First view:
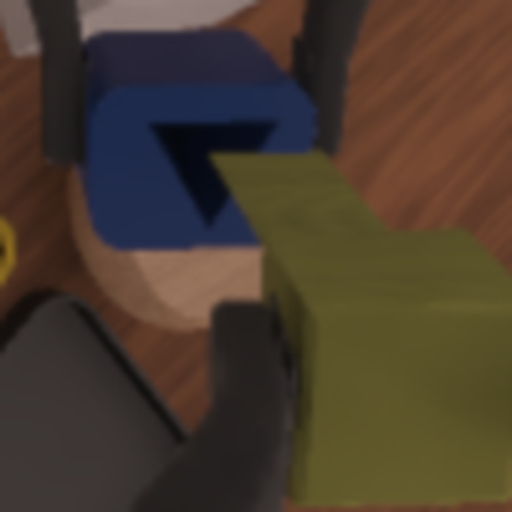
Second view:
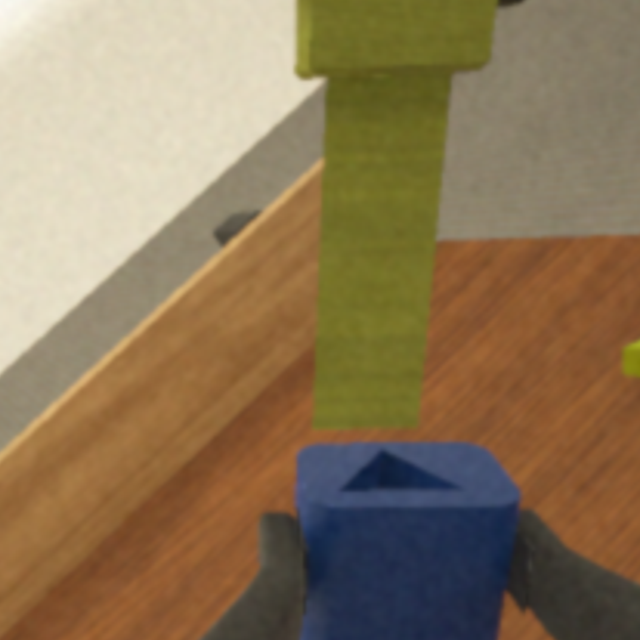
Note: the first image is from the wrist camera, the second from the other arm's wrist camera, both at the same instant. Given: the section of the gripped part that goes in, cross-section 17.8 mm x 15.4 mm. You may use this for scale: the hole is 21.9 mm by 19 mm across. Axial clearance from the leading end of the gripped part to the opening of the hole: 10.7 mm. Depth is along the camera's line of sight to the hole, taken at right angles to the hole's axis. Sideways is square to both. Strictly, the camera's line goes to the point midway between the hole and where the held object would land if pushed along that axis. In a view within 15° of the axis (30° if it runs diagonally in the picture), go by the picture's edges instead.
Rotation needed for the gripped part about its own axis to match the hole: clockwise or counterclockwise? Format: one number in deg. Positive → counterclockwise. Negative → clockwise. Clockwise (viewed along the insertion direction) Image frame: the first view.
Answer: -0.1
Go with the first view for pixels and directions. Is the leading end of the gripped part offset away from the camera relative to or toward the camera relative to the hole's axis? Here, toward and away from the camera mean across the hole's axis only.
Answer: away
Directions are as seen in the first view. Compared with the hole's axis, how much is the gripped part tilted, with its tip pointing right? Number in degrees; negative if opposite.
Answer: -0.3
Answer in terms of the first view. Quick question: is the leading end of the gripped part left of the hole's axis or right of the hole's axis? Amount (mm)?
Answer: 5 mm right
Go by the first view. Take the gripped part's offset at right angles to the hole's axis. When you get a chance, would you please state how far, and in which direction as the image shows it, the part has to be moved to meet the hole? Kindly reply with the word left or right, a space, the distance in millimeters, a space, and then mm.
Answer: left 5 mm
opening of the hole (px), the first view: [212, 158]
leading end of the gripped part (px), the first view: [264, 184]
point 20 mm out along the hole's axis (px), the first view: [234, 198]
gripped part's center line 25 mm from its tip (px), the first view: [300, 238]
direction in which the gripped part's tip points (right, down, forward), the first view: [-0.02, -0.36, 0.93]
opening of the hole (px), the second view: [394, 475]
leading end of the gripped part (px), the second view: [360, 418]
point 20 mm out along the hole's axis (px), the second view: [403, 367]
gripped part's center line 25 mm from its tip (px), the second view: [369, 273]
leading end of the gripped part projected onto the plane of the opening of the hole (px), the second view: [356, 473]
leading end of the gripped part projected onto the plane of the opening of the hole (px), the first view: [251, 163]
